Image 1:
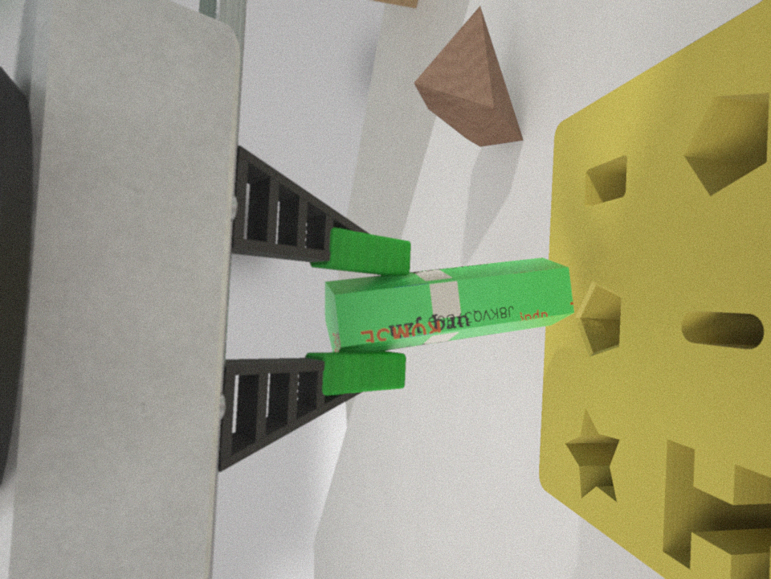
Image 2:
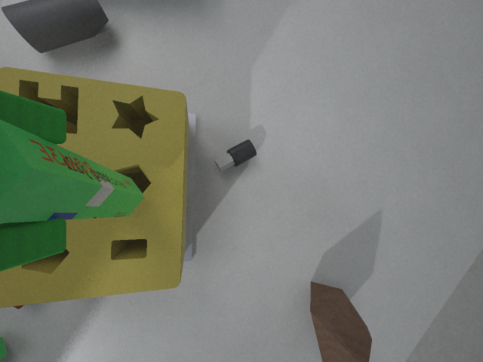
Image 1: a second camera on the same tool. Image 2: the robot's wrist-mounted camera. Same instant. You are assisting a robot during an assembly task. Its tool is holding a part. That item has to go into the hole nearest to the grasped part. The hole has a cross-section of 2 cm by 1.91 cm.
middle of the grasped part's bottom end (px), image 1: (553, 291)
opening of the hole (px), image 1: (598, 319)
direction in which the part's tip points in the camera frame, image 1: [0.96, -0.11, 0.27]
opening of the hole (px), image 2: (131, 182)
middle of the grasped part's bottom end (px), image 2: (123, 197)
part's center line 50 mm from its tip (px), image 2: (32, 180)
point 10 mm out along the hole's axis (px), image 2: (125, 182)
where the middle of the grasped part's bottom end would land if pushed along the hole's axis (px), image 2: (132, 195)
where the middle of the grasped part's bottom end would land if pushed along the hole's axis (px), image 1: (598, 293)
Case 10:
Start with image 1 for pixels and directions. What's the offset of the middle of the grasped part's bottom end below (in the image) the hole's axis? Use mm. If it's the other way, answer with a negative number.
-7.3
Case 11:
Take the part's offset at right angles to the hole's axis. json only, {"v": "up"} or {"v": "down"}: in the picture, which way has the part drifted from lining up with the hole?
{"v": "up"}
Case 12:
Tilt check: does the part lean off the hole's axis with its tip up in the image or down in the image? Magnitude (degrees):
up, 10 degrees
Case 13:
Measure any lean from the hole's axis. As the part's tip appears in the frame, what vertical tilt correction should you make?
Tip tilted down
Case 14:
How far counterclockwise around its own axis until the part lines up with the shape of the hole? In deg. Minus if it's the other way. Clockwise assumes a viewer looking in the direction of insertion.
-2
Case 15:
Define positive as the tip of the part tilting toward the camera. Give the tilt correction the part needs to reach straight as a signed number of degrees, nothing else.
4
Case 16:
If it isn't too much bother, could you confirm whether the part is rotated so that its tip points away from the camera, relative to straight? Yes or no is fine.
Yes
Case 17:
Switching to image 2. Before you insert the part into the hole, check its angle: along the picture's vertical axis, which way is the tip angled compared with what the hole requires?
Down
